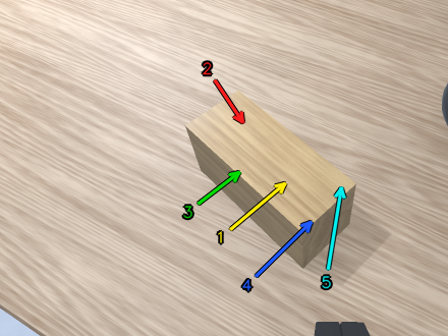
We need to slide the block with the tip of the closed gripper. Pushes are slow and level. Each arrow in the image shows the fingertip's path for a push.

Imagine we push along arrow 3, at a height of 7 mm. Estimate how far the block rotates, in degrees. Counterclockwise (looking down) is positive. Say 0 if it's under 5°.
-20
